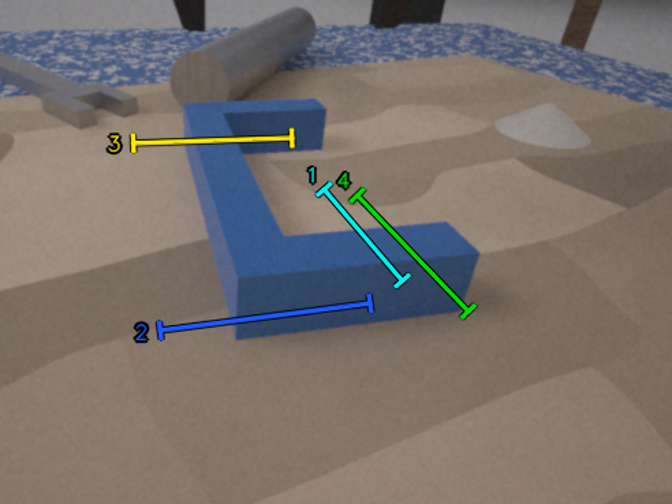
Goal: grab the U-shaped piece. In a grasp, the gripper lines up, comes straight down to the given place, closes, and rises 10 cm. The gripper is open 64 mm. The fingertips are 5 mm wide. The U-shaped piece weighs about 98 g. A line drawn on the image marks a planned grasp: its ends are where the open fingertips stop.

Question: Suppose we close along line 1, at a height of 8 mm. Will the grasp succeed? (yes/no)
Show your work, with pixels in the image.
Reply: Open fingertips: [324, 189] and [402, 280]
Way in: a finger hits the U-shaped piece at [417, 241].
Answer: no
